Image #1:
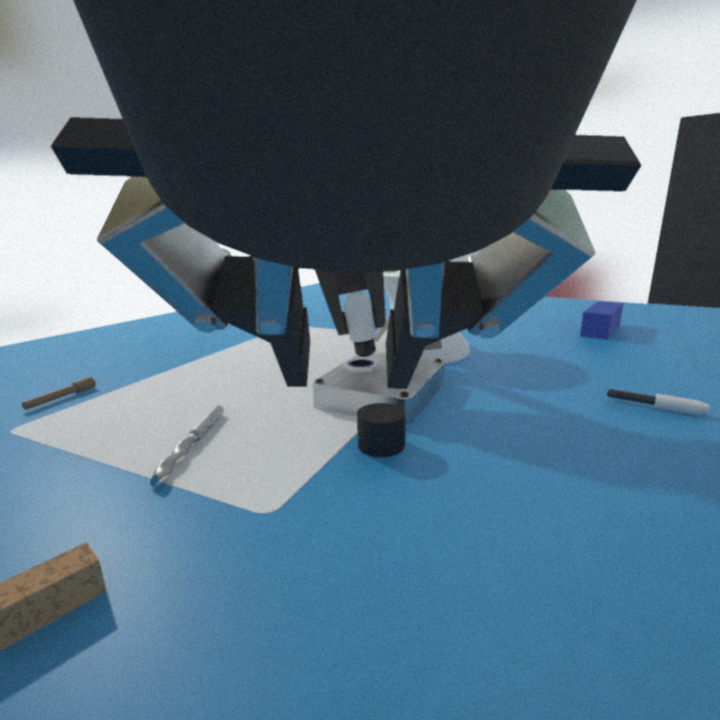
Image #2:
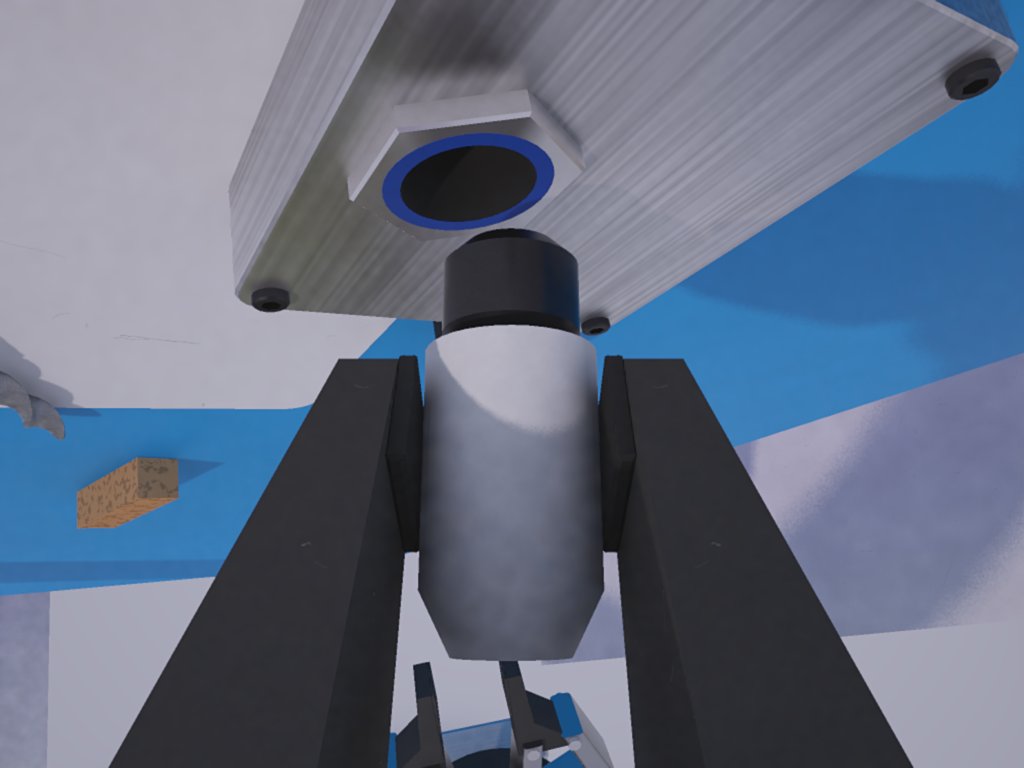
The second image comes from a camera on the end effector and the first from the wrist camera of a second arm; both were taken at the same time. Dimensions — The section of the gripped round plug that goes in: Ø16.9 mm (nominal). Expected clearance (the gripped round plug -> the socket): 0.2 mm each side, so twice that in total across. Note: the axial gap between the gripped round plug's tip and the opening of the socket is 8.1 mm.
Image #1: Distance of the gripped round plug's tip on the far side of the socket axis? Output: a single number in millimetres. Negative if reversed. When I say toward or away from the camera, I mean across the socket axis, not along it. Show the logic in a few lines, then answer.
Image #1: tip at (366, 354), socket at (361, 363)
Image #2: tip at (511, 250), socket at (469, 186)
Let g be the gap along the axis, d the offset away from image #1's camera, and s the offset to the right in image #1
s ≈ 4.3 mm
In image #1 it looks 6.9 mm out along the axis: 0.95 g + 0.31 d = 6.9
In image #2 it looks 8.5 mm out along the axis: 0.85 g - 0.52 d + 0.06 s = 8.5
Solving: g = 8.1 mm, d = -2.6 mm
So: -2.6
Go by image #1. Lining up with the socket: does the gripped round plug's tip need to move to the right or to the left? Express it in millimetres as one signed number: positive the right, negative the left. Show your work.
Tip at (366, 354), socket at (361, 363)
Gap along the axis ≈ 8.1 mm
Pushed straight in, it lands at (366, 364)
Its miss has a component of 5.4 px to the right
Scale that way ≈ 1.25 px/mm
Offset = 5.4 / 1.25 = 4.3 mm
So: -4.3
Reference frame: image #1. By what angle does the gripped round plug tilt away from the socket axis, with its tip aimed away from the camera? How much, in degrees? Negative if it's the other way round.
1
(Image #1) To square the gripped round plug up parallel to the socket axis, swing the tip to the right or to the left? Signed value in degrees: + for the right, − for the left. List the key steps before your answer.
Tip at (366, 354)
30 mm back along its center line: (359, 317)
If it were straight, that would be at (365, 317)
The difference has a component of 6.0 px to the left
At about 1.3 px/mm, that's 6.0 / 1.3 = 4.6 mm
Its tail end leans asin(4.6 / 30) = 9° that way, so its tip points to the right
So: -9
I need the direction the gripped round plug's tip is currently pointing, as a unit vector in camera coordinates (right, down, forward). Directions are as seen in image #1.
[0.18, 0.93, 0.32]
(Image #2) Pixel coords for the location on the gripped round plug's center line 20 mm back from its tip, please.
(511, 403)
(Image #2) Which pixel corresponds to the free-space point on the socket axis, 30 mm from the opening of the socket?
(505, 415)
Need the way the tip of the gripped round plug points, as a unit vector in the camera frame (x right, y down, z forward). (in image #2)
[0.00, -0.96, 0.28]
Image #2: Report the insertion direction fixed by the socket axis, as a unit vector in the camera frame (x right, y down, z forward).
[-0.16, -0.94, 0.29]
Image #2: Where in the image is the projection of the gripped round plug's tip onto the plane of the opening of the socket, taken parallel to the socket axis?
(501, 194)
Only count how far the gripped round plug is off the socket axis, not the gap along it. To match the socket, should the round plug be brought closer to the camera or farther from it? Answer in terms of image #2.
Closer
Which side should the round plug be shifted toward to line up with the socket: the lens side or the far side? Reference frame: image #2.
the lens side
